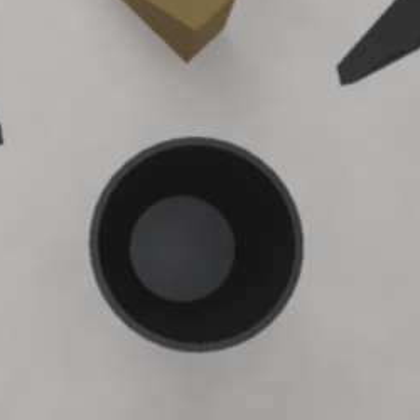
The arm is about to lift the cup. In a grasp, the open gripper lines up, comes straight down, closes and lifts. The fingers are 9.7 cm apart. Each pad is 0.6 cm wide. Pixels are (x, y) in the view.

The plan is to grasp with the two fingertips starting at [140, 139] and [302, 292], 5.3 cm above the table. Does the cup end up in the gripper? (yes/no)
yes
